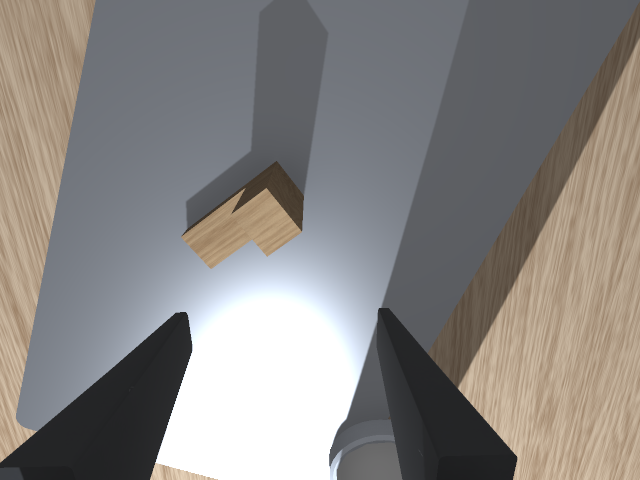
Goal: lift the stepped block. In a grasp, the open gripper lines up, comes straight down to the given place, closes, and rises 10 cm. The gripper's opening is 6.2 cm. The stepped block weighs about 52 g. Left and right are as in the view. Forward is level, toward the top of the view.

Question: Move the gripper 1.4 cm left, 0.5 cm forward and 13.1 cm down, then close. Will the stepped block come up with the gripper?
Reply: Yes.

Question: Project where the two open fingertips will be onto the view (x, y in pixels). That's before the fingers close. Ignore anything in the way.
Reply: (222, 202) and (323, 201)

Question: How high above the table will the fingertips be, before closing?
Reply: 4.0 cm
